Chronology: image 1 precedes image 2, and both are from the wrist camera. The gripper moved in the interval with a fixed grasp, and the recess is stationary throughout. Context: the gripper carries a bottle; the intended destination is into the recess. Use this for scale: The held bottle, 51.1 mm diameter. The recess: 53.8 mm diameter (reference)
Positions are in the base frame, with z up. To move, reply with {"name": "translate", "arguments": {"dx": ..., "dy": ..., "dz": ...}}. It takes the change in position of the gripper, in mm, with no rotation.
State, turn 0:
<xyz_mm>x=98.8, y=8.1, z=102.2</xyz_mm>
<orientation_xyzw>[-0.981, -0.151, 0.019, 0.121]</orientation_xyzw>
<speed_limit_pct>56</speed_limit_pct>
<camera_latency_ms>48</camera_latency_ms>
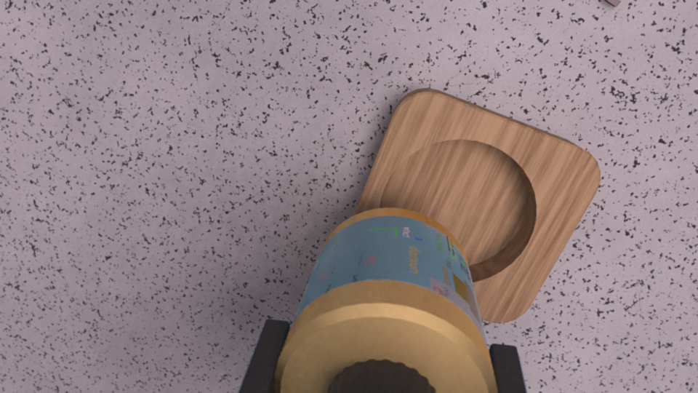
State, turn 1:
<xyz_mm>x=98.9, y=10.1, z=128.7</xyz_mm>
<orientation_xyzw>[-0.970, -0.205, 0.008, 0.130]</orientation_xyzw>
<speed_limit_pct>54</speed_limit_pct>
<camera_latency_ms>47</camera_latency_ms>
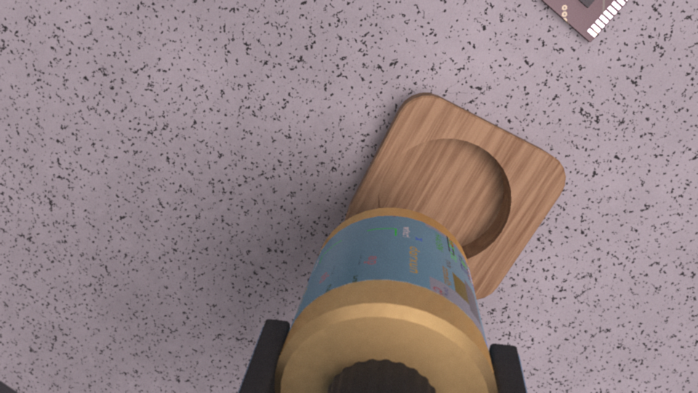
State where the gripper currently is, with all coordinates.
x=98.9, y=10.1, z=128.7

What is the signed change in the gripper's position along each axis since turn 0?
x=0.1, y=2.0, z=26.5
